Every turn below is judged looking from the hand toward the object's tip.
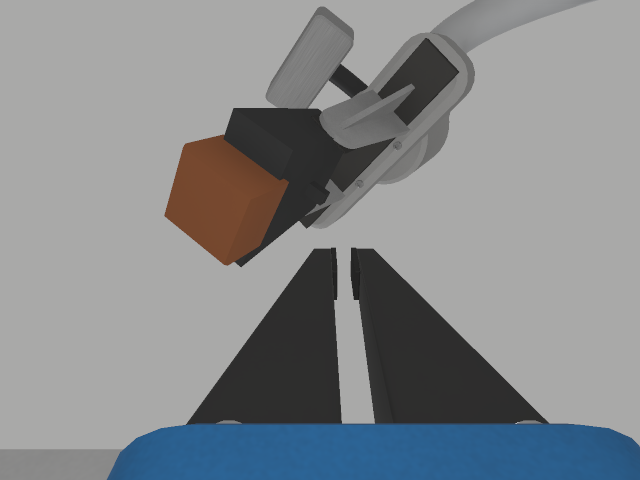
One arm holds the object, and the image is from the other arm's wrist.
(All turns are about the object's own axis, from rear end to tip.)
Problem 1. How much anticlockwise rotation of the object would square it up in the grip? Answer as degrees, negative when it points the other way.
14
